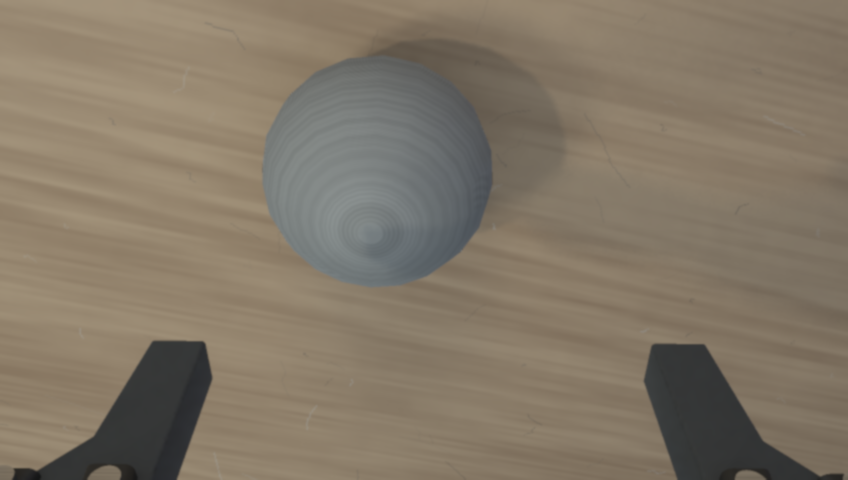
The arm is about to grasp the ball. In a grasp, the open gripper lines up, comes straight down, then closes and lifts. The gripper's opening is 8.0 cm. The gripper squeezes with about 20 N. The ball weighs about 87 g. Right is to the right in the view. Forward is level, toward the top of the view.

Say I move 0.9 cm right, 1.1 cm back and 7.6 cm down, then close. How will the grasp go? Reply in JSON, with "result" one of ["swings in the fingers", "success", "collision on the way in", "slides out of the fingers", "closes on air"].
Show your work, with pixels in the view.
Open fingertips: (317, 203) and (606, 204)
Their height above the table: 4.4 cm
Way in: a finger hits the ball at (307, 219).
Answer: {"result": "collision on the way in"}

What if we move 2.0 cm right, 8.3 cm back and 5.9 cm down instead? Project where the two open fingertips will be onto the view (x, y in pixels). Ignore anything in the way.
(363, 433) and (621, 435)

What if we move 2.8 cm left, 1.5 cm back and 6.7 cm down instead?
(177, 235) and (473, 237)
